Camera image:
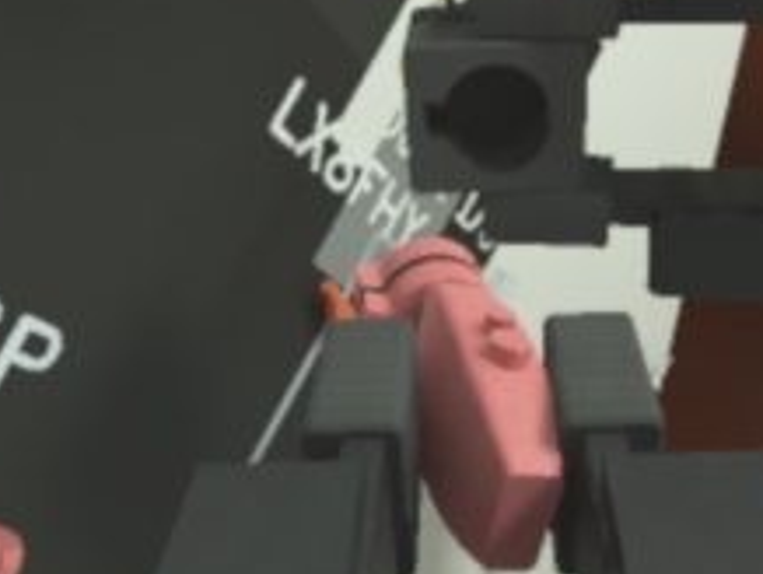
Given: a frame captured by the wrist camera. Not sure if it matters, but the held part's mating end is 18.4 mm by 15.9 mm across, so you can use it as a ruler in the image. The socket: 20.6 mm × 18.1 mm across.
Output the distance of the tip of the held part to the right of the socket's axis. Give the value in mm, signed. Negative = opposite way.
-11
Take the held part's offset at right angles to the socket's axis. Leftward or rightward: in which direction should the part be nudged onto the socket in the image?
Rightward
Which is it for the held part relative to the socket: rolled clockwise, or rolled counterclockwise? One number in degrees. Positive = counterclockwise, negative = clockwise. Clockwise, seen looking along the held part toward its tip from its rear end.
-15
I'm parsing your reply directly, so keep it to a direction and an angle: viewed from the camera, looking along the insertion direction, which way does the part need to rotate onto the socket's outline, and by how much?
counterclockwise 15°
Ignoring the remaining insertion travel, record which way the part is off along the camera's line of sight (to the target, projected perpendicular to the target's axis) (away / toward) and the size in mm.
Away, 15 mm
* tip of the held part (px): (423, 279)
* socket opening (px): (496, 120)
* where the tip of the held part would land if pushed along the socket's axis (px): (429, 206)
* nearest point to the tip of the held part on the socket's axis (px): (501, 183)
